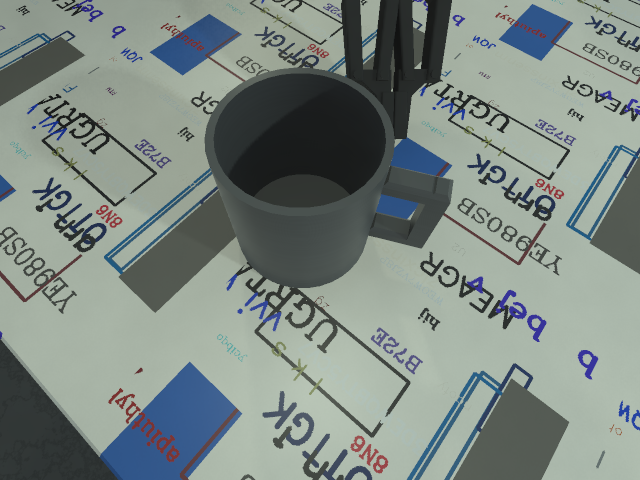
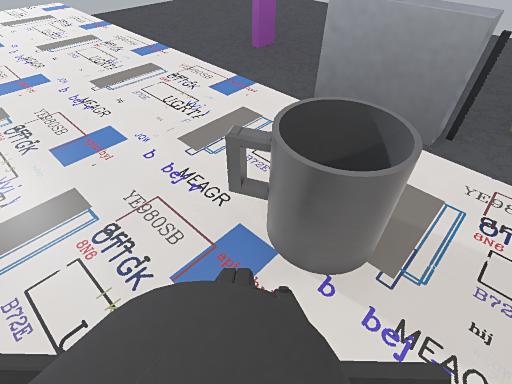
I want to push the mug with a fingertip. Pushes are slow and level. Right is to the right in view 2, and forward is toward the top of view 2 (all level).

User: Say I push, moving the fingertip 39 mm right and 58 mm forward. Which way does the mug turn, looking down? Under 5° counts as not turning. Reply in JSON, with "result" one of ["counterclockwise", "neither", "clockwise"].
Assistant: {"result": "clockwise"}

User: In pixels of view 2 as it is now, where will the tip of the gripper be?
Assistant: [298, 205]

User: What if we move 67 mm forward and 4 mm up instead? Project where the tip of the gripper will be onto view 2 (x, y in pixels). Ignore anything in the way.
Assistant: [241, 191]

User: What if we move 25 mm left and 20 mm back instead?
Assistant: [183, 318]

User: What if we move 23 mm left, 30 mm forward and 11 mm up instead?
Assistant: [198, 226]

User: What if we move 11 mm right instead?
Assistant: [257, 282]

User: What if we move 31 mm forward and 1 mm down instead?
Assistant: [239, 237]

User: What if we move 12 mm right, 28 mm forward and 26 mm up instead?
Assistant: [259, 211]
